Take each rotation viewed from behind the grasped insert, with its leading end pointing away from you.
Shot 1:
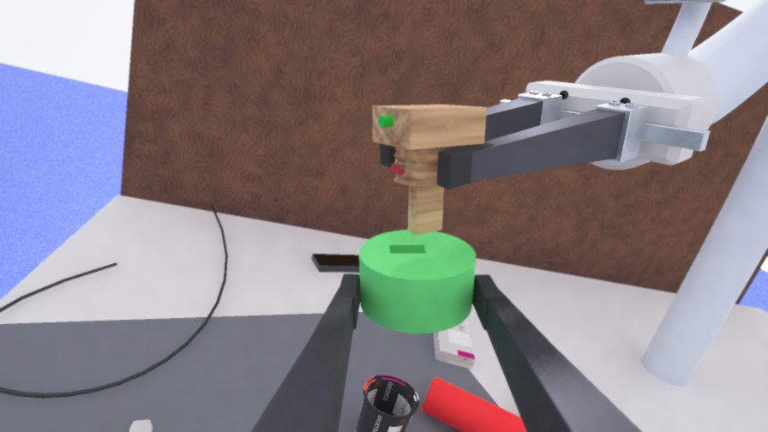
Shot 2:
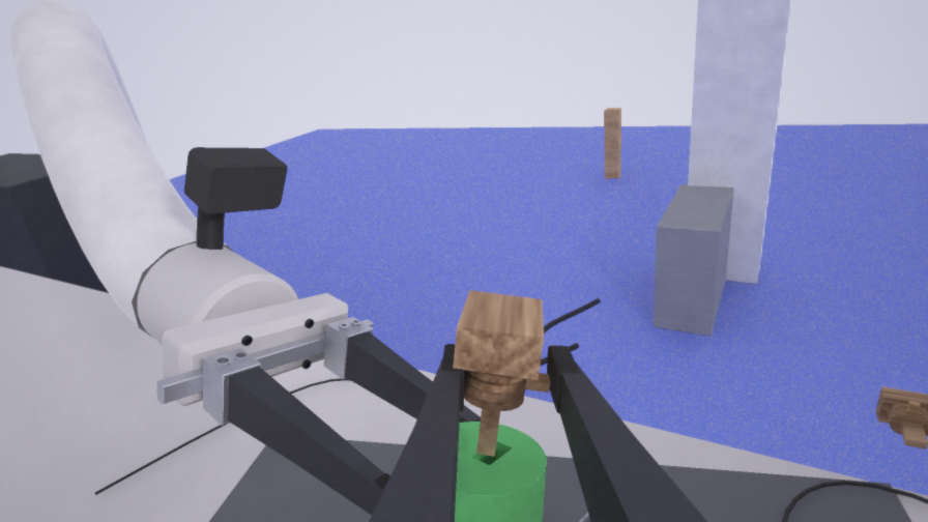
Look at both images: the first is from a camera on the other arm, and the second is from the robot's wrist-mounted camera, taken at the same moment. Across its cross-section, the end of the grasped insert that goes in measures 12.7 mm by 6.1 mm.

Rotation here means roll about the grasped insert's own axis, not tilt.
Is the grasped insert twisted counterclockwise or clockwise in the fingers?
clockwise
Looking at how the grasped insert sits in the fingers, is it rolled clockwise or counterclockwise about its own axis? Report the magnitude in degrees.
clockwise, 6°
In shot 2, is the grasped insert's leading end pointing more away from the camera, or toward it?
away
